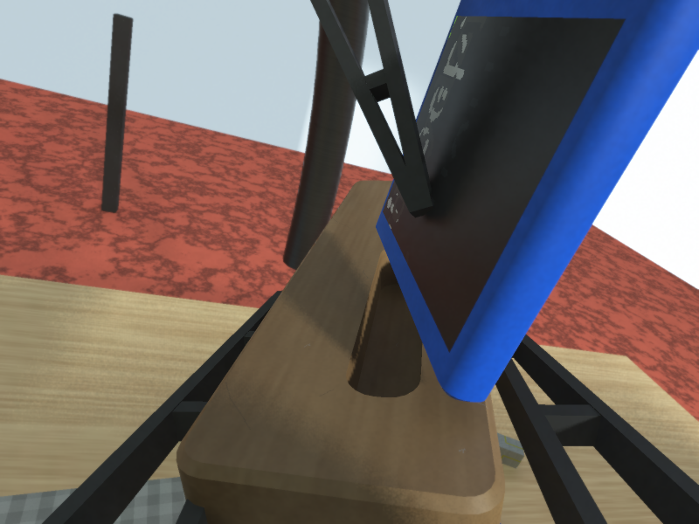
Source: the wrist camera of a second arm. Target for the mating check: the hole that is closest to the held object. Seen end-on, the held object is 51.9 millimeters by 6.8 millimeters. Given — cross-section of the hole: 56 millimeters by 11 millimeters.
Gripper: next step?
Tilt the held object's tail end 19.5° left, pivoting on its leading end. Roll it 17.5° clockwise, as seen from its tail end. Move the held object 3 mm left and 8 mm to the far side. Then slide it straight in.
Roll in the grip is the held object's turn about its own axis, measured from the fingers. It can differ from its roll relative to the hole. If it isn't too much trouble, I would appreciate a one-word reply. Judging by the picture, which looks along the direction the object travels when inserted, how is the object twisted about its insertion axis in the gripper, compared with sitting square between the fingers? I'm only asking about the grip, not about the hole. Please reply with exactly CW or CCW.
CCW
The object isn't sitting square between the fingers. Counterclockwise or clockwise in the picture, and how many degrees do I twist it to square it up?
Clockwise, 20.2°
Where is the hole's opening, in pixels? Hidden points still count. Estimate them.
(395, 300)
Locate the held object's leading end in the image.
(414, 292)
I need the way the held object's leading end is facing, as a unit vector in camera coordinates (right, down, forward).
[-0.31, 0.85, 0.43]
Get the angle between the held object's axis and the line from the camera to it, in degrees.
64.1°
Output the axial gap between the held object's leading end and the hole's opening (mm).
6 mm
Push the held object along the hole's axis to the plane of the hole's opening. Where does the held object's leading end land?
(413, 321)
